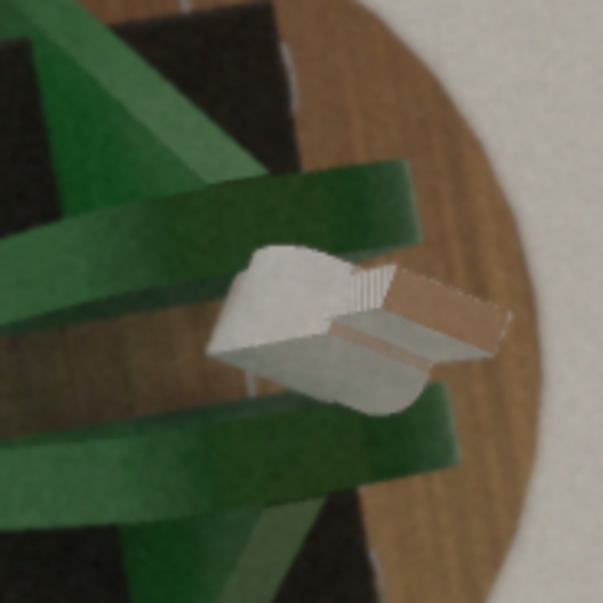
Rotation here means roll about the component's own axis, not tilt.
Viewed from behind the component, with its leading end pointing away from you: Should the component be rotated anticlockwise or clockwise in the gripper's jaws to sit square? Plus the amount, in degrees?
32° clockwise
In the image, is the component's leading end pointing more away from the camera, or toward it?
Toward
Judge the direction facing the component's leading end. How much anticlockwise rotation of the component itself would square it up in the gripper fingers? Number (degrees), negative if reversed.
+32
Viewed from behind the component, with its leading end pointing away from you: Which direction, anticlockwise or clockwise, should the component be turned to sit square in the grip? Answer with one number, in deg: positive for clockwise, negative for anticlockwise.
+32
